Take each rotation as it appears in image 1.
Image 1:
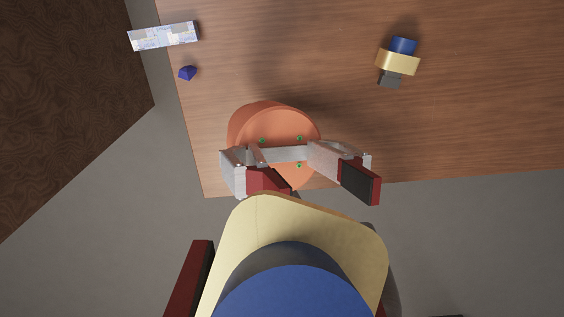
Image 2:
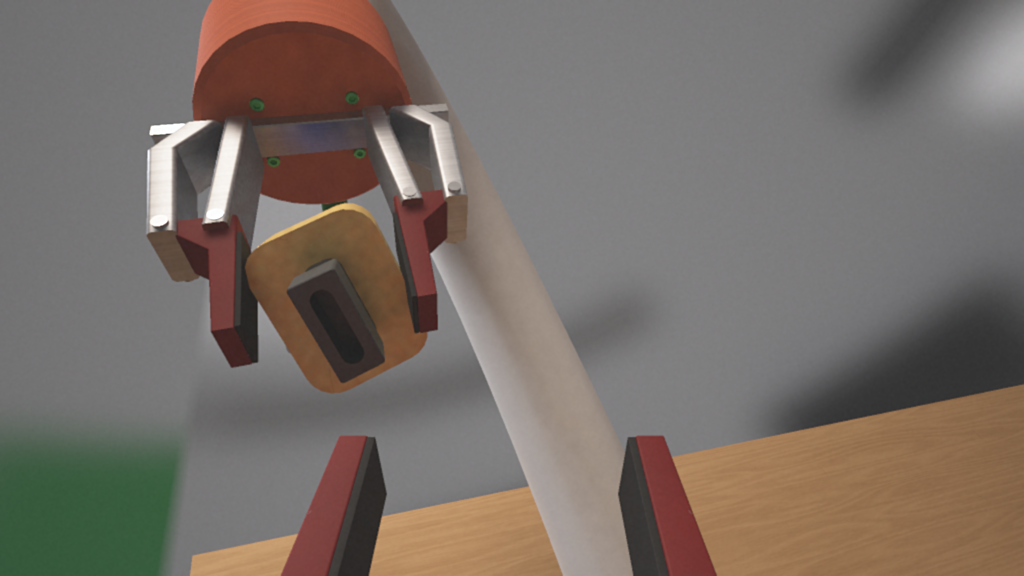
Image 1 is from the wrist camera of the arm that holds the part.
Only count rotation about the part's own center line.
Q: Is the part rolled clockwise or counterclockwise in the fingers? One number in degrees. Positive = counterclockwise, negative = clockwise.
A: -18.2
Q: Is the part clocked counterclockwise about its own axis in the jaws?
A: No
